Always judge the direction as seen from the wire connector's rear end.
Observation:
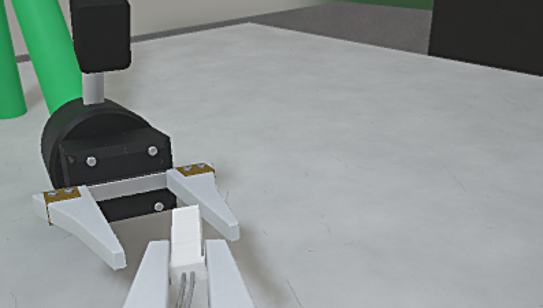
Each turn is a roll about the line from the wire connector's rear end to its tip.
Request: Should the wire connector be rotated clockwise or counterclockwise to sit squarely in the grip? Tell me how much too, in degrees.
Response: Clockwise, 10°
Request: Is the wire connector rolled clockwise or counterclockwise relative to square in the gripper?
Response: Counterclockwise
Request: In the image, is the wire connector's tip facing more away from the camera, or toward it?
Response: Away
